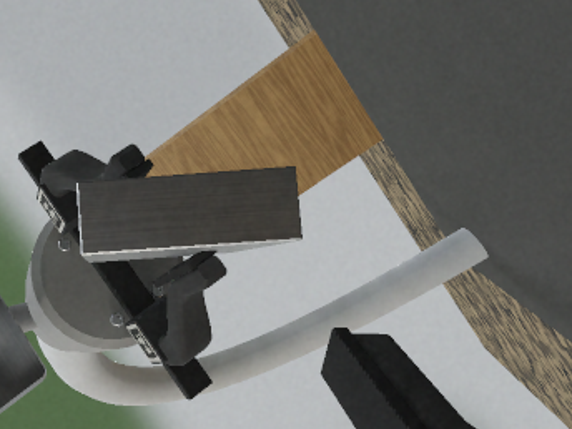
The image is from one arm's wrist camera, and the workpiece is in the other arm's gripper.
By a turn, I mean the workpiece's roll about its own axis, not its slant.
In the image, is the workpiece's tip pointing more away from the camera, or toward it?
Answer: Toward
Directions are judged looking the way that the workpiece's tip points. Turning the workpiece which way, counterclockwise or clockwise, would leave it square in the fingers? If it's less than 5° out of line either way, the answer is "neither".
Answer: Clockwise
